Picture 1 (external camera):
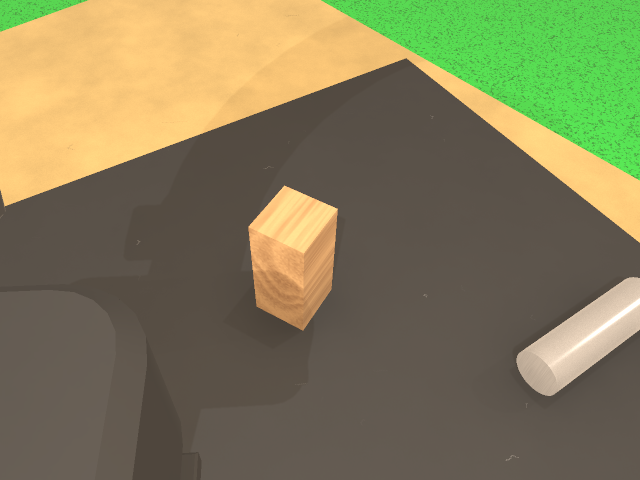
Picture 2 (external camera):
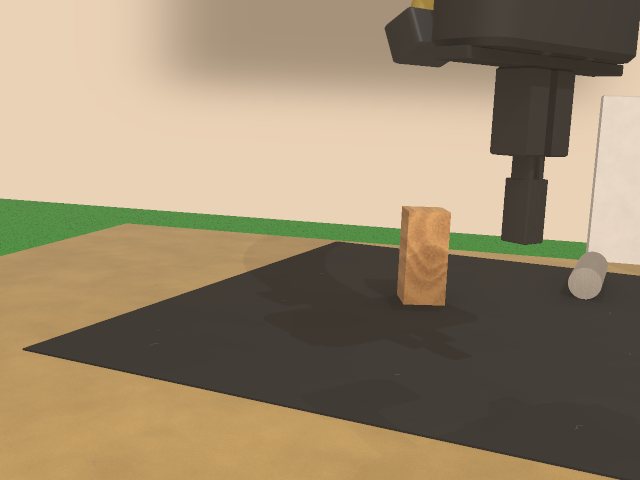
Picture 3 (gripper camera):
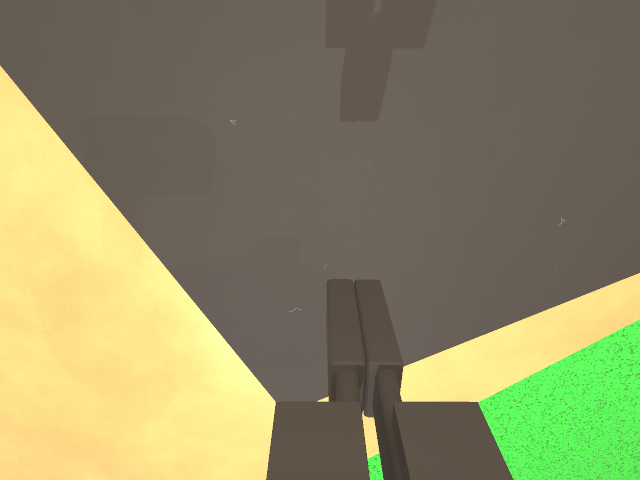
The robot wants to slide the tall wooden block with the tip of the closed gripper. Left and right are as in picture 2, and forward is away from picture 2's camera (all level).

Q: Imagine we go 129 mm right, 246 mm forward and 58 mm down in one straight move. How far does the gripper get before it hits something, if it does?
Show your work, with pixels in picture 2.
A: Path of the gripper's tip: (521, 241) to (590, 266)
Height above the table: 76 mm to 18 mm
After 248 mm, a finger hits the steel rod at (587, 264).
Answer: About 248 mm
